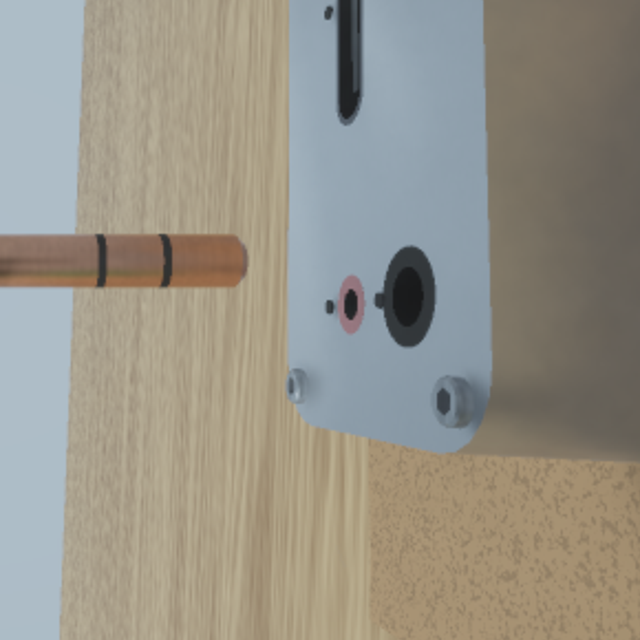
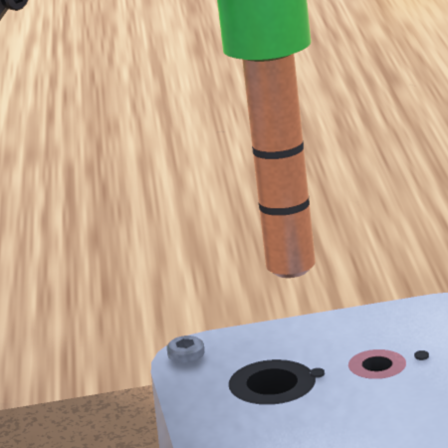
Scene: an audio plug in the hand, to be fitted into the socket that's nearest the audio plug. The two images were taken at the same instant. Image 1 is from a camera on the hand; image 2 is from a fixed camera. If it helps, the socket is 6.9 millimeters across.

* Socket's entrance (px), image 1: (407, 296)
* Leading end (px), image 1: (241, 261)
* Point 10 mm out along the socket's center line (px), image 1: (319, 292)
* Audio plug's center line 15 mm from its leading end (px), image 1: (115, 261)
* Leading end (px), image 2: (291, 270)
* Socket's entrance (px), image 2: (272, 381)
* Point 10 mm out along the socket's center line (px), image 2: (266, 315)
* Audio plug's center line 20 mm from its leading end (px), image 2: (275, 123)
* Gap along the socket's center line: 17.9 mm
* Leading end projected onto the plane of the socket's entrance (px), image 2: (300, 391)
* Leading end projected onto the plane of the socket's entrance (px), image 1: (394, 267)
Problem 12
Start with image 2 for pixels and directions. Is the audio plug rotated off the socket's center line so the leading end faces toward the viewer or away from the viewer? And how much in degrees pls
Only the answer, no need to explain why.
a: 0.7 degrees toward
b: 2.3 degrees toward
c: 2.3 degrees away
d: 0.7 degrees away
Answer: b
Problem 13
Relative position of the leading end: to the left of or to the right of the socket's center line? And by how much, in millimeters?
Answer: Right, 3.6 mm
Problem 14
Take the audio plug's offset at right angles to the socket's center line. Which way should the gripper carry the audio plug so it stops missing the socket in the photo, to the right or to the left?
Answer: It should carry it to the left.
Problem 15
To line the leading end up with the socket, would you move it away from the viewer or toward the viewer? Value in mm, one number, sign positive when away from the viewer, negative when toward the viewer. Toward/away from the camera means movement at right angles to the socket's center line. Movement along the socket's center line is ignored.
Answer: 3.1
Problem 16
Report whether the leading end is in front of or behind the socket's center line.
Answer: In front
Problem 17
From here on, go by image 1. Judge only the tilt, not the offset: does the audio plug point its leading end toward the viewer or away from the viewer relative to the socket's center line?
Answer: Away
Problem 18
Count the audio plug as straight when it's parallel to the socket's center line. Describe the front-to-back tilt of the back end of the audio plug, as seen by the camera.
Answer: Leaning toward the camera
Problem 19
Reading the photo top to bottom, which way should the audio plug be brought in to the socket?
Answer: Toward the bottom
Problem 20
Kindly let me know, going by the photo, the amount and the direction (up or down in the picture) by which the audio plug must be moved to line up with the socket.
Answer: Down, 3.3 mm
